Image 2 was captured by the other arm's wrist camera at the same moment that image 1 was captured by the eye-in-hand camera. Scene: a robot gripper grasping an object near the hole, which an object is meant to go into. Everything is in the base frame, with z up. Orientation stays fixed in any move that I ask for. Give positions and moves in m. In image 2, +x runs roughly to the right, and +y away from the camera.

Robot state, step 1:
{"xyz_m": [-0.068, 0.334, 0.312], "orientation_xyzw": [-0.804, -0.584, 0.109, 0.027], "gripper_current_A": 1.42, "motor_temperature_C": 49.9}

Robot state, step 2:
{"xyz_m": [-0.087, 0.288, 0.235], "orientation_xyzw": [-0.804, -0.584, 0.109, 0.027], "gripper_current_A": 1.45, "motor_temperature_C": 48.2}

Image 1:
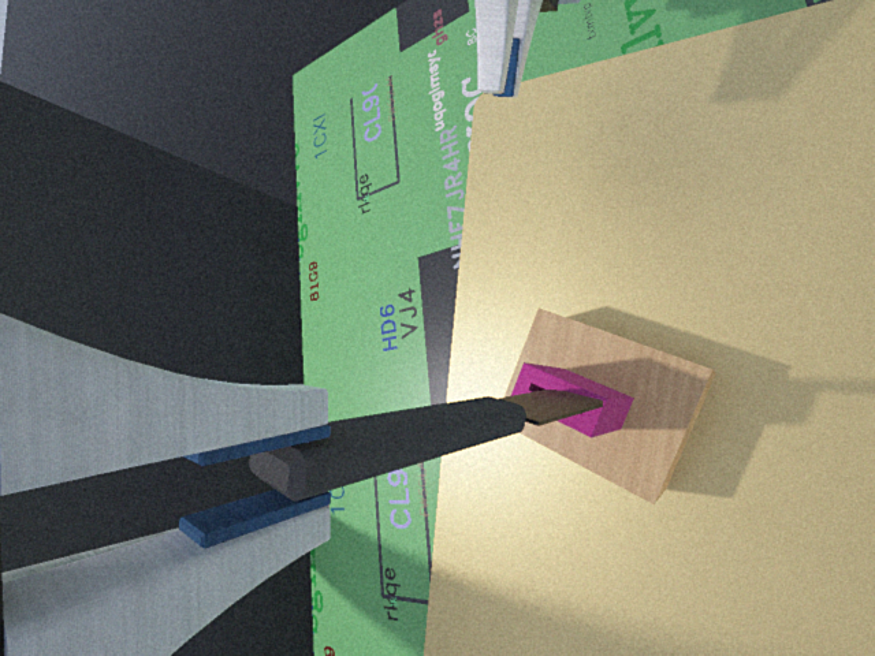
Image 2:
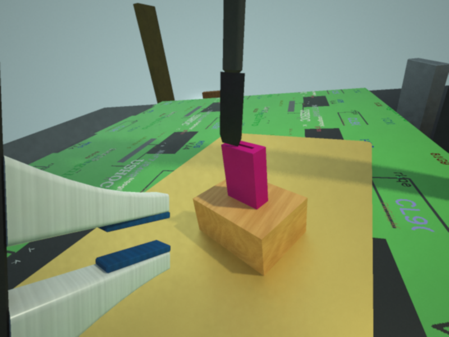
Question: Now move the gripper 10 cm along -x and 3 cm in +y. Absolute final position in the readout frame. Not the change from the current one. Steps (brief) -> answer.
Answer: Now at [-0.087, 0.288, 0.235]
Move by [-0.100, 0.030, 0.000]
x: -0.087 - 0.100 = -0.187
y: 0.288 + 0.030 = 0.318
z: 0.235 + 0.000 = 0.235
Final answer: [-0.187, 0.318, 0.235]
